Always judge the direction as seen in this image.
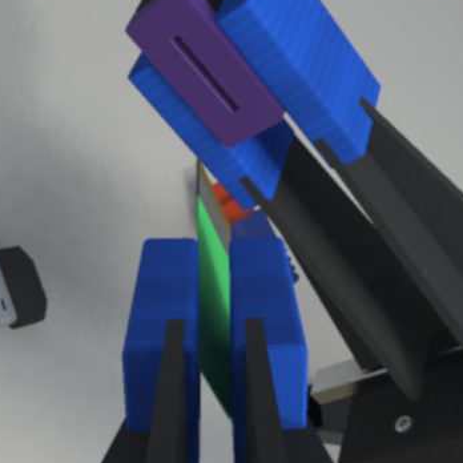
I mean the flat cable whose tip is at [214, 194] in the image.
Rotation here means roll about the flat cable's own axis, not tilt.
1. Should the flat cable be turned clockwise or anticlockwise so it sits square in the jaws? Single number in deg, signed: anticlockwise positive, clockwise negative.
-18
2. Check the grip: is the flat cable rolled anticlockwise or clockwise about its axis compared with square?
anticlockwise
